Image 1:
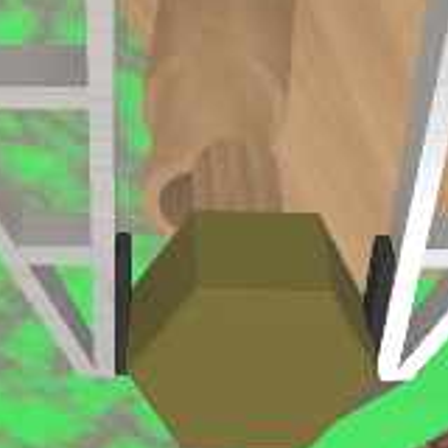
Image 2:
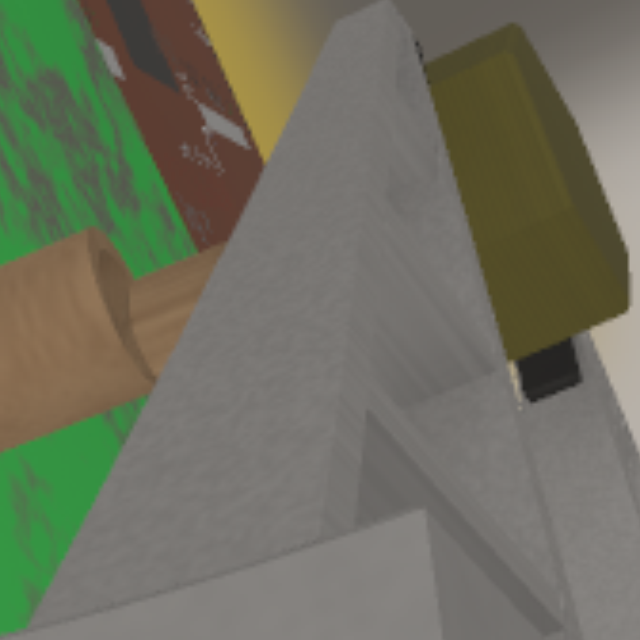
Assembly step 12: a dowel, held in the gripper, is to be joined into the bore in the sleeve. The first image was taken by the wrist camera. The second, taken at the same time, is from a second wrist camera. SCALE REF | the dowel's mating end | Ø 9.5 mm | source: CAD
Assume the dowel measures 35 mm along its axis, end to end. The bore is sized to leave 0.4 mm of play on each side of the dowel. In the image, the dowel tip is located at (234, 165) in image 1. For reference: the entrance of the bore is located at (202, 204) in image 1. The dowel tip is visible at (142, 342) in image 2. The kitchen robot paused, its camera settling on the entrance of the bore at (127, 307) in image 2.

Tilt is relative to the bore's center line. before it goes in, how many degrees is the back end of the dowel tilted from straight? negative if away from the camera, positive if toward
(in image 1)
+9°

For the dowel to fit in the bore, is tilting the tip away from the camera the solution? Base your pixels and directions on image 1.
No

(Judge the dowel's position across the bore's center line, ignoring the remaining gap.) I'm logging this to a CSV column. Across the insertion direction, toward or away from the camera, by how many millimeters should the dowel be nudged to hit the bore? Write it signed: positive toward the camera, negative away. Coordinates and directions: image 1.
-8.1

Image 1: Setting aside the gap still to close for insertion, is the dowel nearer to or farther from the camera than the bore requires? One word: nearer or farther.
nearer

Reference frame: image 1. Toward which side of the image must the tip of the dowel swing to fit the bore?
Right

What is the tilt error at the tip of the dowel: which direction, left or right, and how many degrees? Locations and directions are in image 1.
Left, 6°
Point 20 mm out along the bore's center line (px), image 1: (186, 334)
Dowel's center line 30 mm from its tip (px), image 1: (250, 343)
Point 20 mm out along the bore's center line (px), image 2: (354, 205)
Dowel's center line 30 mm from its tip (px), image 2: (510, 189)
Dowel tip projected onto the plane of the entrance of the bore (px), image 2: (121, 351)
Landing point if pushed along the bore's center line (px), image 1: (235, 154)

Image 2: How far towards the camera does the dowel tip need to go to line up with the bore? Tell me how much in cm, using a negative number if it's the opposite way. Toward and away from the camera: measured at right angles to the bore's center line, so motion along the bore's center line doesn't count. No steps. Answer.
-0.81
